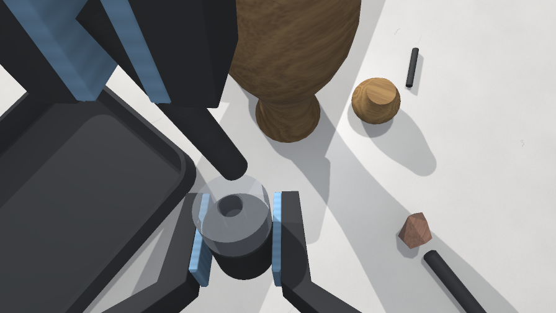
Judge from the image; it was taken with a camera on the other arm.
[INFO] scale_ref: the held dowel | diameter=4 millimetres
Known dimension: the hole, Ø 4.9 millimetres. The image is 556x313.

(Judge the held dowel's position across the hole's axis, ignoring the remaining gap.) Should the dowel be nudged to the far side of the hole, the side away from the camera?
Yes
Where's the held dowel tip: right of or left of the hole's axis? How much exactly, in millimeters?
Right, 2.5 mm
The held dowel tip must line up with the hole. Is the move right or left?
Left
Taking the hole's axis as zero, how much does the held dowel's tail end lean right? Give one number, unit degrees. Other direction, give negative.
-16
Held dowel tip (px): (234, 168)
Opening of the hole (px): (230, 205)
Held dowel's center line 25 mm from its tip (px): (107, 17)
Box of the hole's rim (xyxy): [218, 194, 242, 216]
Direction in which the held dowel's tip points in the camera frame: [0.32, 0.53, 0.78]
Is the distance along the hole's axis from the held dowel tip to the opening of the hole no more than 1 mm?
No
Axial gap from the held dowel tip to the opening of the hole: 18.7 mm
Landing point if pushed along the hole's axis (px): (250, 224)
